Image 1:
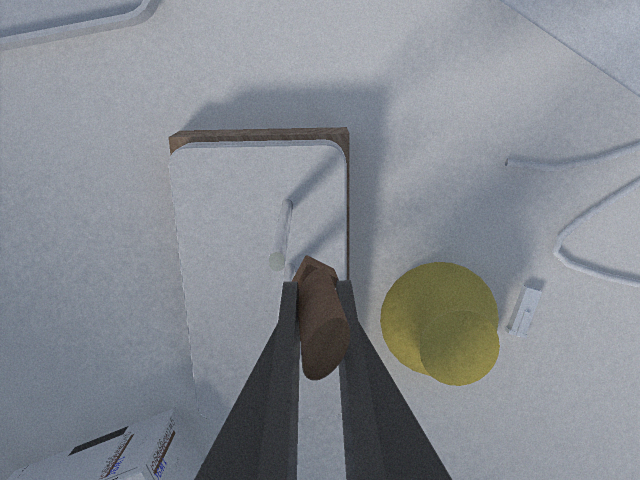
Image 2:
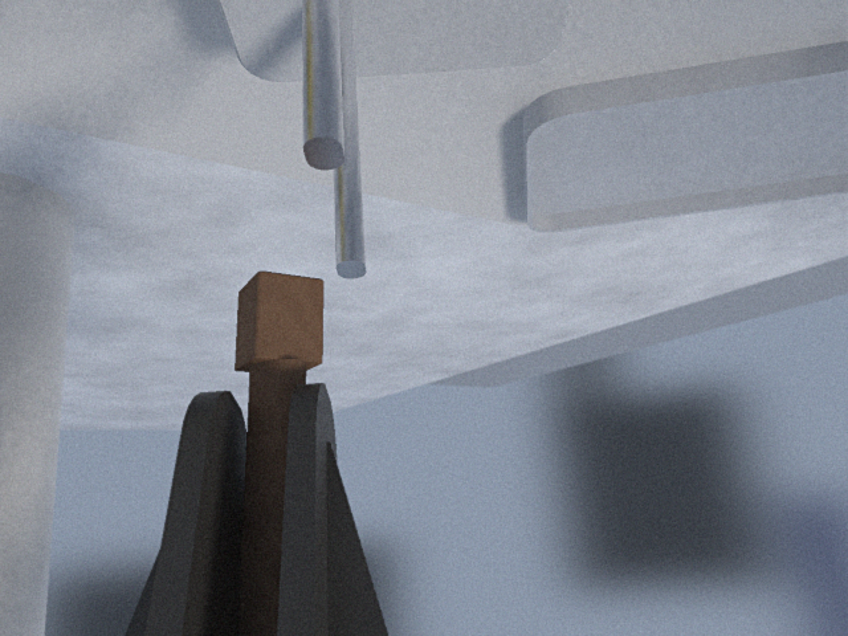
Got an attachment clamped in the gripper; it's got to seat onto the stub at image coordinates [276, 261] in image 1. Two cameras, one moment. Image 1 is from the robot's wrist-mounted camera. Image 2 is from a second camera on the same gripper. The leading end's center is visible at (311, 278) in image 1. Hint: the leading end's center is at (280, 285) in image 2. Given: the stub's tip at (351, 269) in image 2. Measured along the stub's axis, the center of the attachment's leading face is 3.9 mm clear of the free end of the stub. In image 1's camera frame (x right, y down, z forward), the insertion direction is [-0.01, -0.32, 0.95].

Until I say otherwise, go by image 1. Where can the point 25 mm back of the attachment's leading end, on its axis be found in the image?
(316, 303)

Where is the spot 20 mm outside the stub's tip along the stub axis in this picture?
(271, 289)

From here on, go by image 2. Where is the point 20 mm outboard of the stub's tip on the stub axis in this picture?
(356, 390)

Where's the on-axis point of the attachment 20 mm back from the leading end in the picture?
(276, 419)

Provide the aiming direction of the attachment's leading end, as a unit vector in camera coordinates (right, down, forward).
[-0.03, -0.97, 0.26]

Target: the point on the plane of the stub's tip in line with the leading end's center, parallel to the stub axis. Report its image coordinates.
(280, 262)

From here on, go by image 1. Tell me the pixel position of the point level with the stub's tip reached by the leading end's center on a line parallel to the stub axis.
(311, 273)

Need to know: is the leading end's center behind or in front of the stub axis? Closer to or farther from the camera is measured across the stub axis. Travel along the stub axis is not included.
behind

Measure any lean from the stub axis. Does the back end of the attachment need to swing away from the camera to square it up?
Yes

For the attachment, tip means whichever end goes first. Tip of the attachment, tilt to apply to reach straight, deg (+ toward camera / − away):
9°

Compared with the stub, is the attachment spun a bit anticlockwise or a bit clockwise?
clockwise

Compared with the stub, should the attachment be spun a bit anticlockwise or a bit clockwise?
anticlockwise

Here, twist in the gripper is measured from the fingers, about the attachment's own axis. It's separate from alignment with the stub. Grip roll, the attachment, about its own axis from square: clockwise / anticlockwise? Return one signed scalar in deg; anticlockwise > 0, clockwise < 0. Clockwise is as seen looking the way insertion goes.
-29

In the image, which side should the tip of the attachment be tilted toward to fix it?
Right

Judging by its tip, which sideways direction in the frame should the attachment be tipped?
Right
